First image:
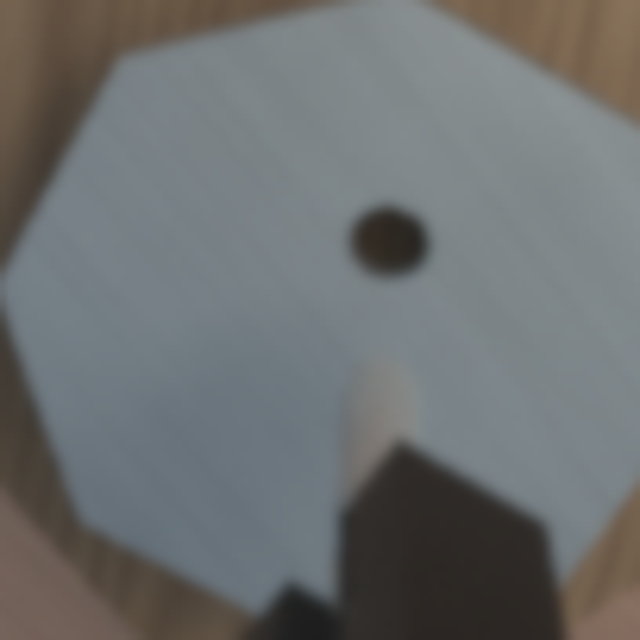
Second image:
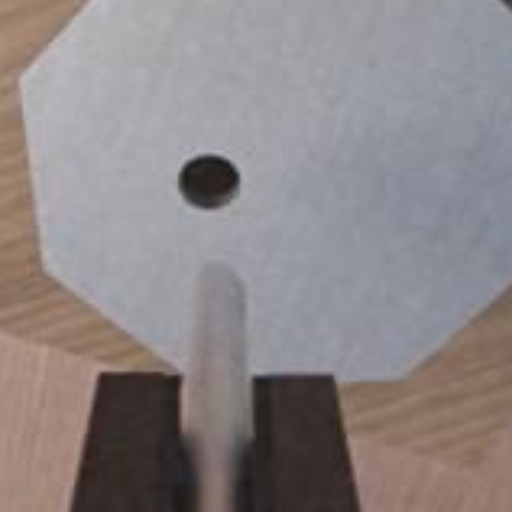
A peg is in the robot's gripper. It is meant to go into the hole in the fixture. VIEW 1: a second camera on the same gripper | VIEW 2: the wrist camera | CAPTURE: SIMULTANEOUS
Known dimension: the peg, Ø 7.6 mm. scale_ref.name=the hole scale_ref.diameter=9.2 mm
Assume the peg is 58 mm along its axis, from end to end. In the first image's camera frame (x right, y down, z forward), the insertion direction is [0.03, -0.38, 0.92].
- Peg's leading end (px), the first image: [381, 374]
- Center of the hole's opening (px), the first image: [389, 245]
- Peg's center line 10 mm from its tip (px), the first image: [380, 423]
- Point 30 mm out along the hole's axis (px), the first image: [376, 352]
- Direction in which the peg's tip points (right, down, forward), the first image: [0.00, -0.43, 0.90]
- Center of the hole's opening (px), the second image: [209, 183]
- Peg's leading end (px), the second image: [217, 278]
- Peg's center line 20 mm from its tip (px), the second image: [216, 359]
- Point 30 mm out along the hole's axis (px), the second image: [202, 292]
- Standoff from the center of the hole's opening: 29.6 mm
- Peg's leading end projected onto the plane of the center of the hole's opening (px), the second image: [222, 172]
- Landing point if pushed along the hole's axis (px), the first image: [393, 266]

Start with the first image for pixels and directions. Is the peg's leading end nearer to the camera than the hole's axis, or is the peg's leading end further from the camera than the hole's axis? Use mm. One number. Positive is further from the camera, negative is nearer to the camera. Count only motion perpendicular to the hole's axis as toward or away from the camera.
2.6

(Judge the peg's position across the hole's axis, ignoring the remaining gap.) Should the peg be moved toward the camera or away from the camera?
toward the camera
